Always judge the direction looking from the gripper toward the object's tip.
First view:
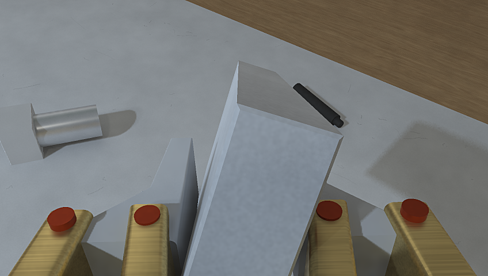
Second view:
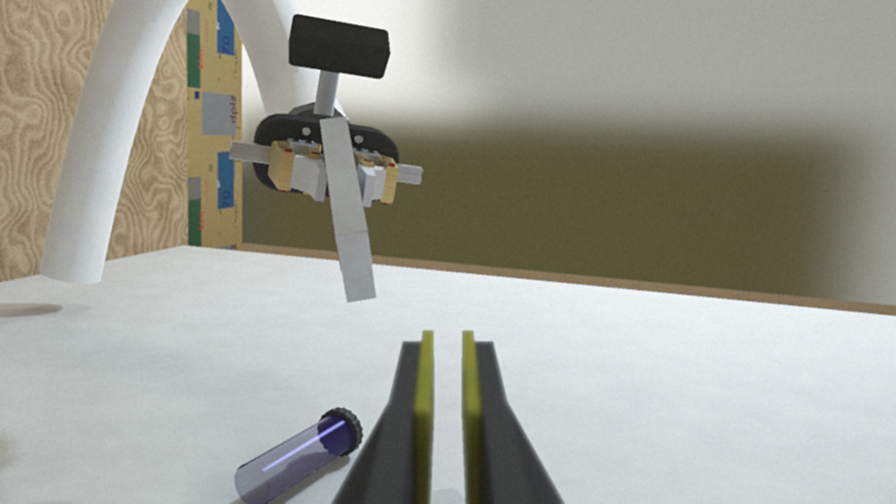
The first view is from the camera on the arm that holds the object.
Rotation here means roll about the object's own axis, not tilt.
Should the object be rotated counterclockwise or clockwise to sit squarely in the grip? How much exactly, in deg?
Counterclockwise, 19°
